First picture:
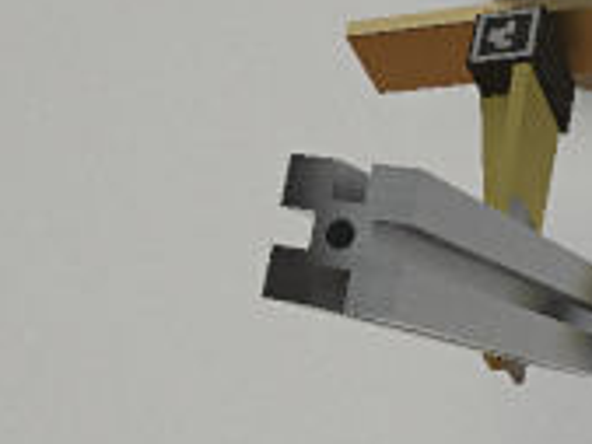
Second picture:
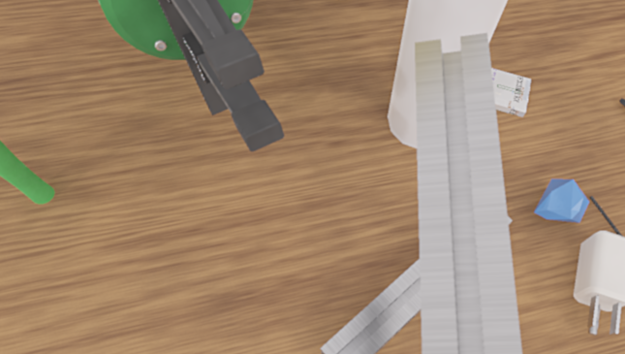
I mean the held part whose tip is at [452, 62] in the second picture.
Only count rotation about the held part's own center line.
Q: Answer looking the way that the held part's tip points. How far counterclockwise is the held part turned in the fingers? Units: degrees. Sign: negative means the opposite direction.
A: 11

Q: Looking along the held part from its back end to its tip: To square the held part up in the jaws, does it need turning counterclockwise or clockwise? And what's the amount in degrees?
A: Clockwise, 11°

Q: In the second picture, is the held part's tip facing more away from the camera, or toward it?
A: Away

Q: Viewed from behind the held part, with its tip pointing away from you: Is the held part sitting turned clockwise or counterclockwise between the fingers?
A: Counterclockwise
